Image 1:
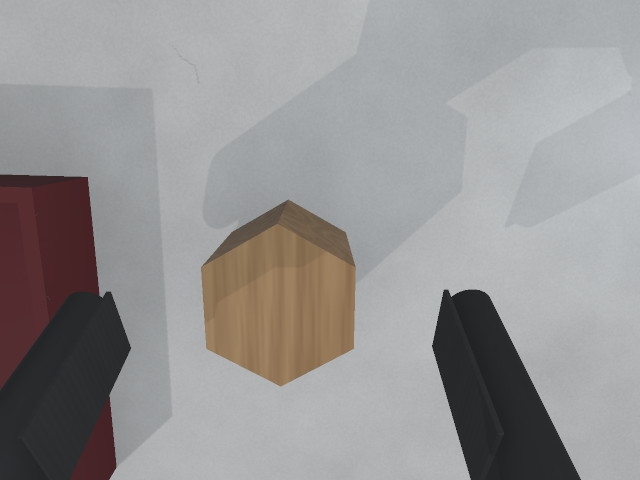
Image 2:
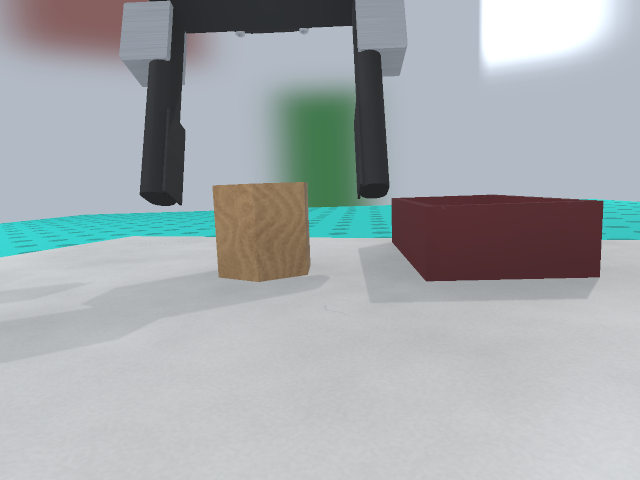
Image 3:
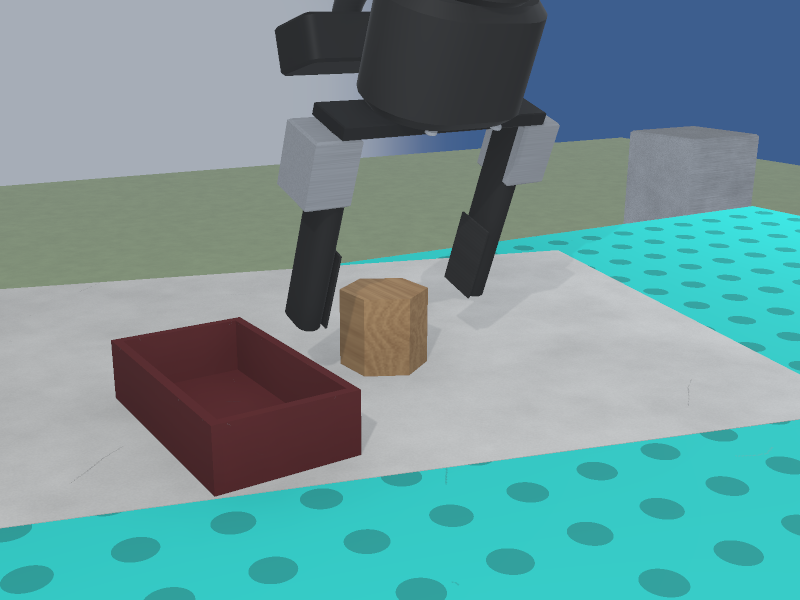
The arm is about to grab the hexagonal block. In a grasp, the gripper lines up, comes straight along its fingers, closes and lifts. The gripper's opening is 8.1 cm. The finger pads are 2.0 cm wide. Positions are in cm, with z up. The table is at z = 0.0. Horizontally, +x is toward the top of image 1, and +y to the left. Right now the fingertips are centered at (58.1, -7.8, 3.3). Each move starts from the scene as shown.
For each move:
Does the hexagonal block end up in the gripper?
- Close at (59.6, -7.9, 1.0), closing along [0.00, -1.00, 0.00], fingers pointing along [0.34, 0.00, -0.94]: Yes.
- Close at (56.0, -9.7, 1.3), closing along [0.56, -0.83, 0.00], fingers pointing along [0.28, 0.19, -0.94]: No.
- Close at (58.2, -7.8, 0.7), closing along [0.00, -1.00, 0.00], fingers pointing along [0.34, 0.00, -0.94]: Yes.
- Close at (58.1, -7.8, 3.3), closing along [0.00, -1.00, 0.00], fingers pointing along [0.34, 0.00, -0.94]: Yes.
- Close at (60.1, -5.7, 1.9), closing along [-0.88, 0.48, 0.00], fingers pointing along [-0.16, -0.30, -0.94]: No.
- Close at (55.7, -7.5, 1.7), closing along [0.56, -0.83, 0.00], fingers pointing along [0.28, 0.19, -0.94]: No.
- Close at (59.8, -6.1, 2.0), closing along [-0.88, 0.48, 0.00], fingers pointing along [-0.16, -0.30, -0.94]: No.
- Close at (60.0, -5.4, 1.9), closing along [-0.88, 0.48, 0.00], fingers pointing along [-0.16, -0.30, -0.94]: No.
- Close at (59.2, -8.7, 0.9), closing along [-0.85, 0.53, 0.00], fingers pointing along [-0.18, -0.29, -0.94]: Yes.
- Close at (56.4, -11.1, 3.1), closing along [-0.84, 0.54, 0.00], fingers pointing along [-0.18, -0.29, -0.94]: No.
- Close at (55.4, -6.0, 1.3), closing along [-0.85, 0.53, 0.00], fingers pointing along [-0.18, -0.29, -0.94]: No.
